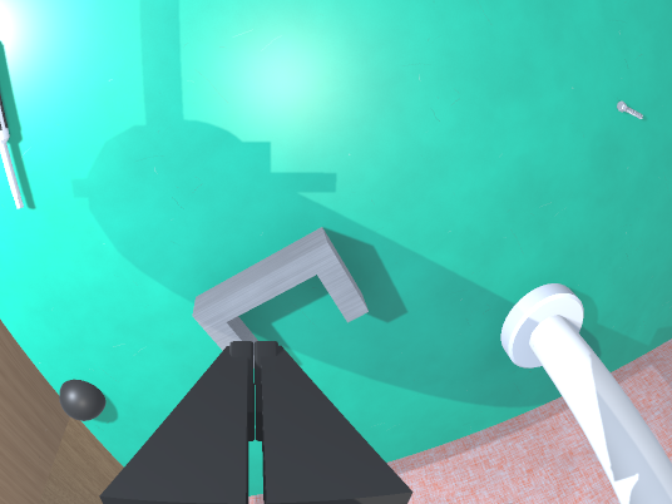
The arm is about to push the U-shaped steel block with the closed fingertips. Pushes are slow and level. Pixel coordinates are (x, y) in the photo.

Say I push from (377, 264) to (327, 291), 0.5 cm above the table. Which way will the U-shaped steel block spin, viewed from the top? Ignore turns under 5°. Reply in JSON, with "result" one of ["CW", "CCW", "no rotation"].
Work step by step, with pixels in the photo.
In the photo, it goes mostly left.
The center of mass is at (274, 296). Projected to the push's height, it's at (273, 290).
The push's line passes below the center of mass.
Pushing left, below the center of mass, turns it clockwise.
Answer: {"result": "CW"}
